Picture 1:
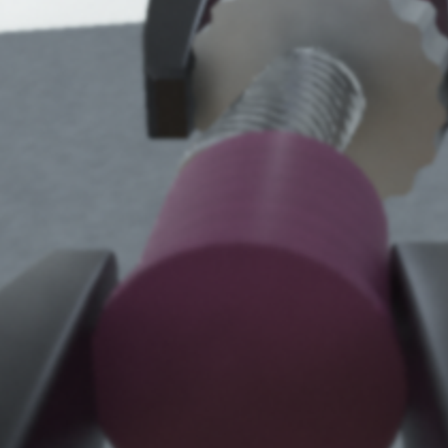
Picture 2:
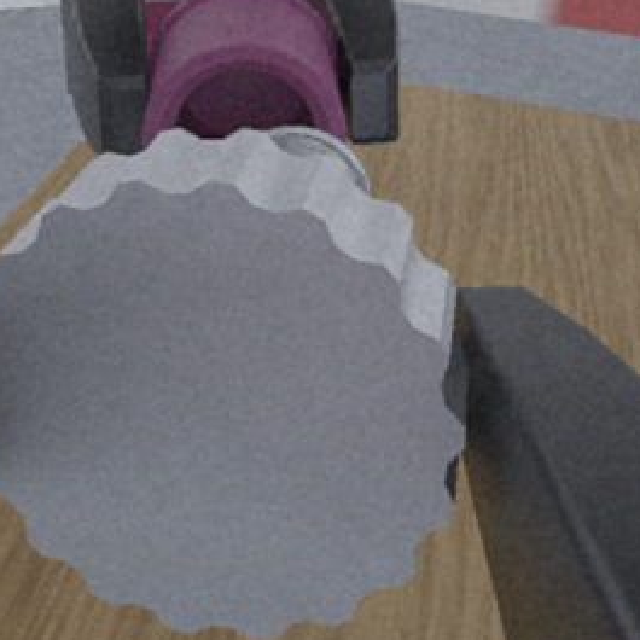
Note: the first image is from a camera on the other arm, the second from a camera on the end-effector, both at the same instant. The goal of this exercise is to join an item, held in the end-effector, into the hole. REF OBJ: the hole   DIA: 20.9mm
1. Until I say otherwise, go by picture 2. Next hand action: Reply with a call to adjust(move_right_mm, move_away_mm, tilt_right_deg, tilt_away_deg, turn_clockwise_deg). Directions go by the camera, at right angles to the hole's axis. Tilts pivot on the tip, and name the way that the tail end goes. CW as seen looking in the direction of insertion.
adjust(-7.1, -2.4, 13, 1, 0)
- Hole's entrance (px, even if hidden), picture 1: (274, 235)
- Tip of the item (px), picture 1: (233, 201)
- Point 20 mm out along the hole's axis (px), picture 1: (286, 169)
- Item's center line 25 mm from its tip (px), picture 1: (285, 133)
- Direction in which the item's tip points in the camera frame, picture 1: [-0.28, 0.30, -0.91]
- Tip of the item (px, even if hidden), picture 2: (299, 192)
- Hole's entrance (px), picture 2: (244, 142)
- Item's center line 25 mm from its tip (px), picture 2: (262, 277)
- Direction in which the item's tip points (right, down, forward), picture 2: [0.22, -0.27, 0.94]
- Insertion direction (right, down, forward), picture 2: [0.00, -0.28, 0.96]
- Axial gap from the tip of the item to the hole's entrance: 13.6 mm
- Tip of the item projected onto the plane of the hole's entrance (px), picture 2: (294, 154)
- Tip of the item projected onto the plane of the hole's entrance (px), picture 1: (220, 248)
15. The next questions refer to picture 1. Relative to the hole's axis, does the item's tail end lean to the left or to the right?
Right
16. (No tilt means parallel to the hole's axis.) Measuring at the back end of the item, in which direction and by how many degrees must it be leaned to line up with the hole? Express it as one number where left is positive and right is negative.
+12°
